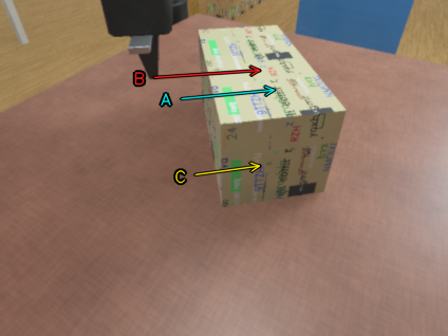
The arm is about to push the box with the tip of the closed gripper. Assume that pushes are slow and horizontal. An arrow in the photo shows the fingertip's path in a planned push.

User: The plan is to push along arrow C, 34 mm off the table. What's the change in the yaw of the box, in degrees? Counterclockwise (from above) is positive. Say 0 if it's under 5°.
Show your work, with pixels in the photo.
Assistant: The push goes from [195, 174] to [259, 166].
In the photo, it goes mostly right.
The center of mass is at [253, 101]. Projected to the push's height, it's at [253, 107].
The push's line passes below the center of mass.
Pushing right, below the center of mass, turns it counterclockwise.
Answer: 20
